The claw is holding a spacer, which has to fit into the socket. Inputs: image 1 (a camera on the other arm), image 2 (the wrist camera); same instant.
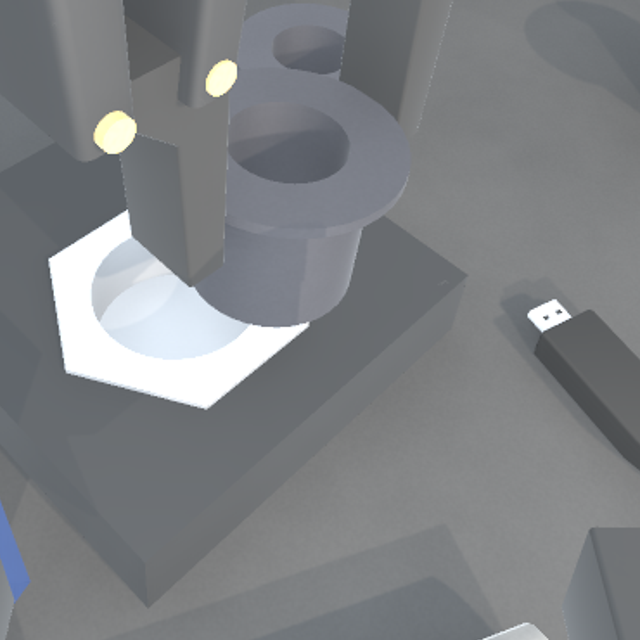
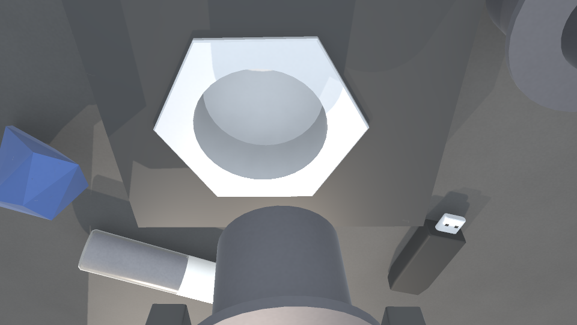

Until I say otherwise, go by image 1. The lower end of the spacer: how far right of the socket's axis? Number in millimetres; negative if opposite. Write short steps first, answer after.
Leading end at (269, 263), socket at (176, 289)
Gap along the axis ≈ 21.7 mm
Pushed straight in, it lands at (262, 336)
Its miss has a component of 87.5 px right
Scale that way ≈ 5.11 px/mm
Offset = 87.5 / 5.11 = 17.1 mm
Final answer: 17.1

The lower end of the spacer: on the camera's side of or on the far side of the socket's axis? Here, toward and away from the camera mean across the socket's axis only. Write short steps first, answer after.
Image 1: leading end at (269, 263), socket at (176, 289)
Image 2: leading end at (278, 248), socket at (260, 129)
Let g be the gap along the axis, d the offset away from image 1's camera, and s the offset to the right in image 1
s ≈ 17.1 mm
In image 1 it looks 4.2 mm out along the axis: 0.62 g + 0.78 d - 0.05 s = 4.2
In image 2 it looks 28.1 mm out along the axis: 0.58 g - 0.65 d + 0.5 s = 28.1
Solving: g = 21.7 mm, d = -10.7 mm
Final answer: camera's side

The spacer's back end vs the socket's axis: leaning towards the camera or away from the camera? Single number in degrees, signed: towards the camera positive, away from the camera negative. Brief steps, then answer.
If it were straight, the spacer would be seen about 40° from end-on
It's seen about 44° from end-on
Its back end leans 44 - 40 = 4° away from the camera, so its leading end points towards the camera
Final answer: -4

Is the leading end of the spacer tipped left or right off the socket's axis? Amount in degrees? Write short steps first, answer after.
Leading end at (269, 263)
20 mm back along its center line: (281, 179)
If it were straight, that would be at (276, 183)
The difference has a component of 5.4 px right
At about 6.15 px/mm, that's 5.4 / 6.15 = 0.9 mm
Its back end leans asin(0.9 / 20) = 3° that way, so its leading end points left
Final answer: 3 deg left

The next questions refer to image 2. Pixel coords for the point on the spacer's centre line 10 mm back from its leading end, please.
(280, 284)

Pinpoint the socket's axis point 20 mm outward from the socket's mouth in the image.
(255, 183)

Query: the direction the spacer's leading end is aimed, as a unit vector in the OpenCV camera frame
[-0.05, -0.62, 0.78]

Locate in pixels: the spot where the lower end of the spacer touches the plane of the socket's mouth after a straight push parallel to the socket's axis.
(280, 187)

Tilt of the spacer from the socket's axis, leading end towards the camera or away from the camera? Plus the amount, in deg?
1 deg away
